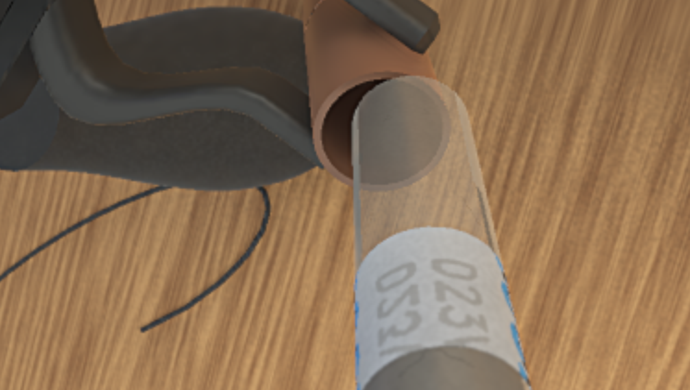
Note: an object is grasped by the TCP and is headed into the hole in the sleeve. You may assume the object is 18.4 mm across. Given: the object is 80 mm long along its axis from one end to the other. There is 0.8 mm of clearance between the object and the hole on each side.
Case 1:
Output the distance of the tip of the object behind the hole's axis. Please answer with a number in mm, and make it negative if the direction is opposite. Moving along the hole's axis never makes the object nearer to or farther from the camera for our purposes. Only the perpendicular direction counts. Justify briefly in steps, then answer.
Tip at (410,124), hole at (382,133)
Gap along the axis ≈ 3.9 mm
Pushed straight in, it lands at (407,112)
Its miss has a component of 14.4 px toward the viewer
Scale that way ≈ 5.34 px/mm
Offset = 14.4 / 5.34 = 2.7 mm
=> -2.7

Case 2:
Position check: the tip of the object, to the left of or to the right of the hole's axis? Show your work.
Tip at (410,124), hole at (382,133)
Gap along the axis ≈ 3.9 mm
Pushed straight in, it lands at (407,112)
Its miss has a component of 29.0 px to the right
Scale that way ≈ 6.19 px/mm
Offset = 29.0 / 6.19 = 4.7 mm
=> right

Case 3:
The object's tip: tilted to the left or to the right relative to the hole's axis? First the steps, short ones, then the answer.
Tip at (410,124)
50 mm back along its center line: (437,346)
If it were straight, that would be at (469,344)
The difference has a component of 31.7 px to the left
At about 8.9 px/mm, that's 31.7 / 8.9 = 3.6 mm
Its tail end leans asin(3.6 / 50) = 4° that way, so its tip points to the right
=> right

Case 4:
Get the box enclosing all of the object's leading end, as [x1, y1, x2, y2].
[358, 78, 462, 169]

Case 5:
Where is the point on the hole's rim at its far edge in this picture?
(394,183)

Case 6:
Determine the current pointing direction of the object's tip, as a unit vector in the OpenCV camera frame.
[0.00, -0.45, 0.90]
